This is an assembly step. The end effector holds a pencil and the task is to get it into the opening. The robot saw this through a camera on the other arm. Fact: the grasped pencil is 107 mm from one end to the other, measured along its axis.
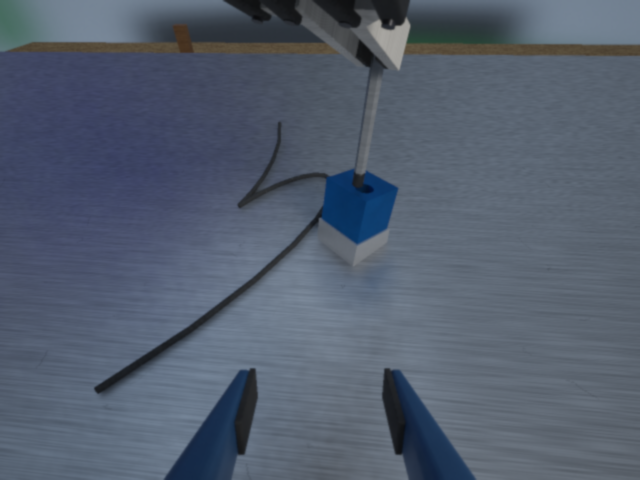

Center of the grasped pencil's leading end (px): (357,185)
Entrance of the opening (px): (364,188)
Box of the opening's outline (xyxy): [354, 183, 373, 193]
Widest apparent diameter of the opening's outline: 19 px
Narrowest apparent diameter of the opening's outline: 9 px
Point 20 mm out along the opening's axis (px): (369,161)
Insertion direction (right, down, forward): [-0.10, 0.78, 0.62]
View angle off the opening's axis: 62°
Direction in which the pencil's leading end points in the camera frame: [-0.06, 0.75, 0.66]
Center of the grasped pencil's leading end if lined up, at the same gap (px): (365,183)
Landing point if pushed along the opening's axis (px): (356,190)
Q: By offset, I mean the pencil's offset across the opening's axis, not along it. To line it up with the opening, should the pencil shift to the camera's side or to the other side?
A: the other side
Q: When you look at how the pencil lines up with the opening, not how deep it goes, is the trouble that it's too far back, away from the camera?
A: No
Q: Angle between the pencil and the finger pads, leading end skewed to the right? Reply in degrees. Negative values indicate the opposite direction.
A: -5
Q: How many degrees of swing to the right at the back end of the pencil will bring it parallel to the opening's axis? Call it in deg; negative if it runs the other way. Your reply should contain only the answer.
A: 1
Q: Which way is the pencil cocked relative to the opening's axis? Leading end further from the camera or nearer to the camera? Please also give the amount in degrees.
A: Further, 3°
